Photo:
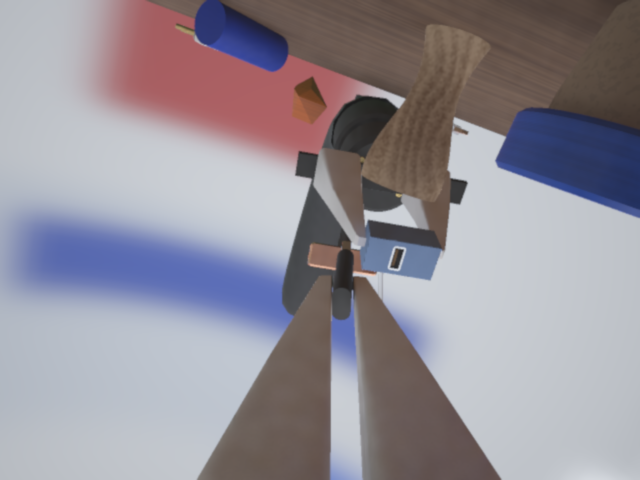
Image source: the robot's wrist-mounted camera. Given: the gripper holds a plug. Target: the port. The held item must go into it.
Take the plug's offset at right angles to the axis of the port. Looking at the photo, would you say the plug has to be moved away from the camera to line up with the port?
Yes
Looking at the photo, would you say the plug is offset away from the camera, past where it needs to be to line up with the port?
No
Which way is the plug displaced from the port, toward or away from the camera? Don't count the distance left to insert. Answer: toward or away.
toward
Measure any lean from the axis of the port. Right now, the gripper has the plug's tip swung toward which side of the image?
Right
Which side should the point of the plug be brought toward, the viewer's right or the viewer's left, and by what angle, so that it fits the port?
The viewer's left, 3°
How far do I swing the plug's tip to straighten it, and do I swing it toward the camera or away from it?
4°, toward the camera
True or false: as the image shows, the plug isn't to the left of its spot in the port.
False
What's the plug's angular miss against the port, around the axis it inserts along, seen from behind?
9 degrees counterclockwise
